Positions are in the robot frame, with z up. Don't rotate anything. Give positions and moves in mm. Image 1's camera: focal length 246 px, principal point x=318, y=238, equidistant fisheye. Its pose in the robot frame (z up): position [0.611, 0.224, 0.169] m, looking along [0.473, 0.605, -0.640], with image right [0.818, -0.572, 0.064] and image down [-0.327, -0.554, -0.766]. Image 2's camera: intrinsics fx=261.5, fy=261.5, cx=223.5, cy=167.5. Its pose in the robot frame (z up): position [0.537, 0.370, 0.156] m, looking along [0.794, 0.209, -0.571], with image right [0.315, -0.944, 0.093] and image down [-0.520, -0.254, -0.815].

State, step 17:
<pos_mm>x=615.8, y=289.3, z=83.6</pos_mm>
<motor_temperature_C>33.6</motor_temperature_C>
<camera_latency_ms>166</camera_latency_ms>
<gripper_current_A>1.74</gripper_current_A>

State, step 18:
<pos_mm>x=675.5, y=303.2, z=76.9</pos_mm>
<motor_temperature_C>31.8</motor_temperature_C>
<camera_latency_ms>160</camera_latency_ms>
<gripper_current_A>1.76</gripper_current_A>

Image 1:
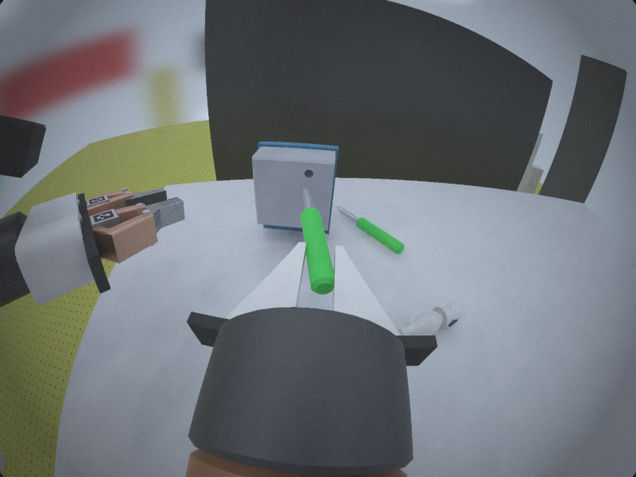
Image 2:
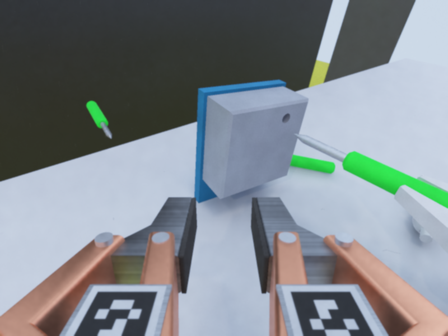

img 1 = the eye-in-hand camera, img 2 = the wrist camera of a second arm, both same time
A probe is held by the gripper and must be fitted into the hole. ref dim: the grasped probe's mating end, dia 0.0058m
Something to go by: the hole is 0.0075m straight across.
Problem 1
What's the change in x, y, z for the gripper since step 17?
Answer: x=59.7, y=13.9, z=-6.7
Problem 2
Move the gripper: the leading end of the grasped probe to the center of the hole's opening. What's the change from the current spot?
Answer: x=8.4, y=8.0, z=6.4
